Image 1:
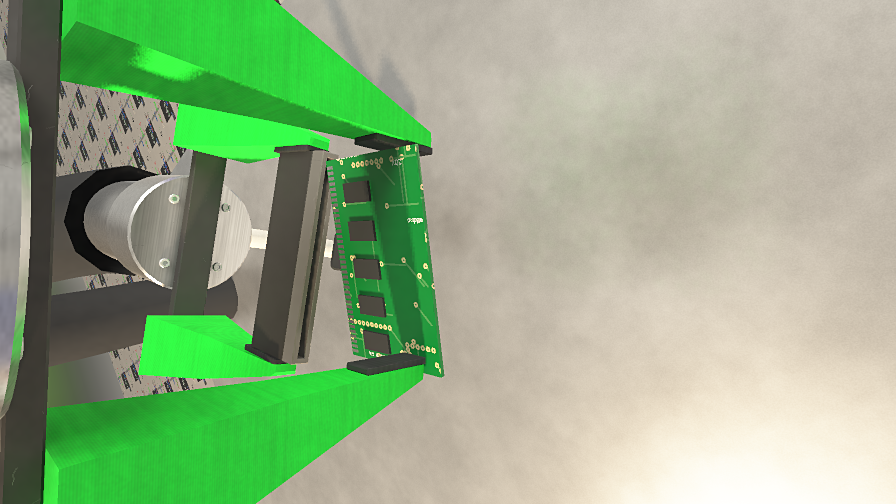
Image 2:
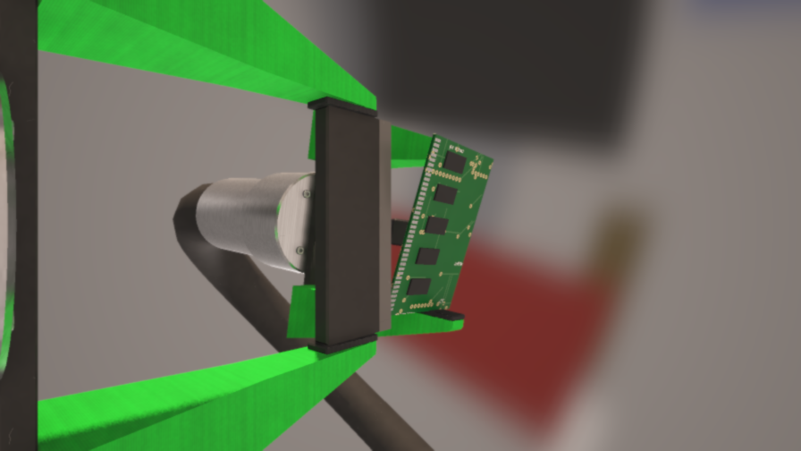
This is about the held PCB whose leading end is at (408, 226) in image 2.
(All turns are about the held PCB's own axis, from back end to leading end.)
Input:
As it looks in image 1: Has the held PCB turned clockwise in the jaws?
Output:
No

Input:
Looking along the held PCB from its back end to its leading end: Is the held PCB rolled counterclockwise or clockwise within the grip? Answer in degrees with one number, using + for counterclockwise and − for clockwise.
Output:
12

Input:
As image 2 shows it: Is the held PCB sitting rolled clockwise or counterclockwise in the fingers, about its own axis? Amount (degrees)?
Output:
12° clockwise

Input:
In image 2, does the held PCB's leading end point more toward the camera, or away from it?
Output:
Toward

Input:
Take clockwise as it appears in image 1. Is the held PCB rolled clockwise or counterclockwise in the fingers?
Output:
Counterclockwise
